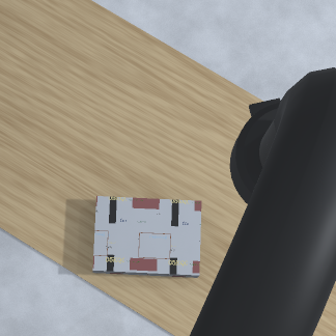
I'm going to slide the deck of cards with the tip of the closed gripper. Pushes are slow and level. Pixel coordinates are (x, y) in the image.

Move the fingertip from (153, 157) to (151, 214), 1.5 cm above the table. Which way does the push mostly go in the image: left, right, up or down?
down

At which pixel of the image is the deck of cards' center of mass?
(147, 237)

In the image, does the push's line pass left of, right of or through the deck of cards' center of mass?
Through it

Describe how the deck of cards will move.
It slides along with almost no turn.
